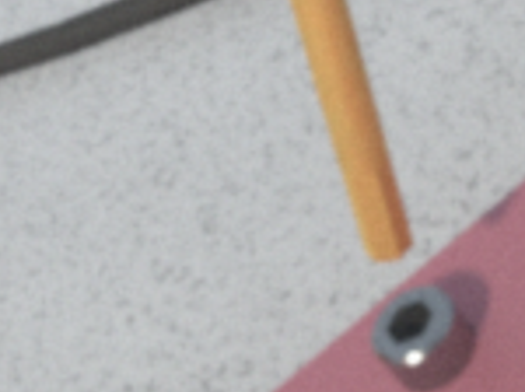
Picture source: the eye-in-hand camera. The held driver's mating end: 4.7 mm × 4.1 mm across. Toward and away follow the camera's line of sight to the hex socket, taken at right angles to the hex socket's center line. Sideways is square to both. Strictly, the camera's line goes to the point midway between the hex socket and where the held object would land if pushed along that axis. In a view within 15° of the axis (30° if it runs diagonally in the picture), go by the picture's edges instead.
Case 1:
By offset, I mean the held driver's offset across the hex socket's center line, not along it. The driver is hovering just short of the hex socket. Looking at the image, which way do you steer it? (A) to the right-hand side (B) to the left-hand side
B

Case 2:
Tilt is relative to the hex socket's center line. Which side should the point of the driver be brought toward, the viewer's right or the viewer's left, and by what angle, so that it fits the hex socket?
The viewer's right, 18.8°

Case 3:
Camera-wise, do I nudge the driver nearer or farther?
nearer

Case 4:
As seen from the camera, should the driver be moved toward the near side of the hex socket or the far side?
near

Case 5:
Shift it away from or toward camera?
Toward
